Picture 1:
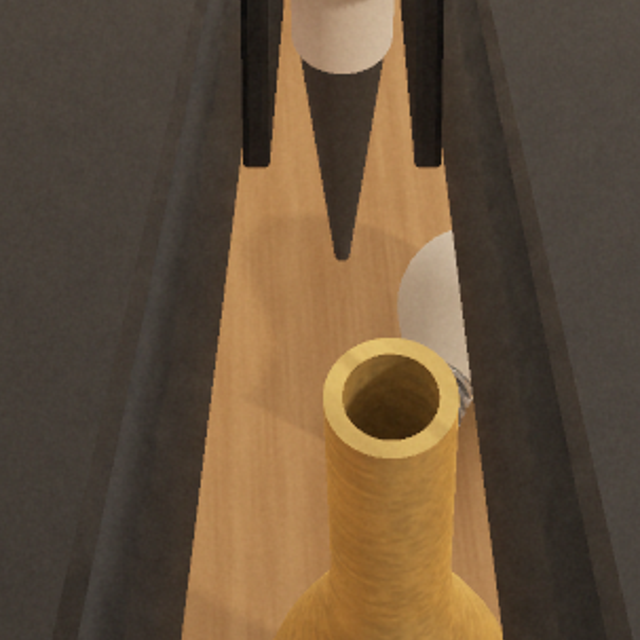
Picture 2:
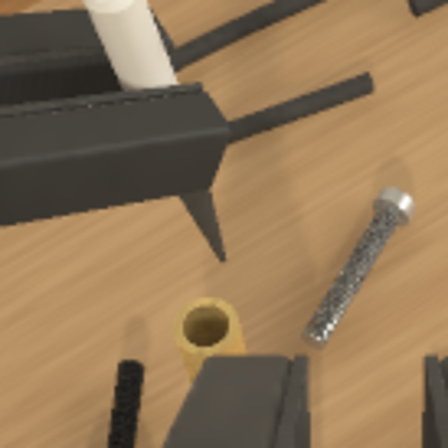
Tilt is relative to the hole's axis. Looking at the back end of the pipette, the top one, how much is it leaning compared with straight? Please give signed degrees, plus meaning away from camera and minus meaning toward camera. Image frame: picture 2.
-2°

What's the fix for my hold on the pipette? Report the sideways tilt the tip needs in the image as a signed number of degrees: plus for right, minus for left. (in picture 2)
-5°

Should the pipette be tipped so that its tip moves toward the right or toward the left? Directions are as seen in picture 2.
Its tip should move toward the left.

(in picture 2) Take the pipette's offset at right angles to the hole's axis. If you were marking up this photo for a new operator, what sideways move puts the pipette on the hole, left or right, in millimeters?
Left, 6.6 mm

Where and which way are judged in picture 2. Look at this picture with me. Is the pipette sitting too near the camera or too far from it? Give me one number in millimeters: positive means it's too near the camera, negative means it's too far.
-6.5 mm

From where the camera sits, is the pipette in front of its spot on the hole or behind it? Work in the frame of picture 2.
behind
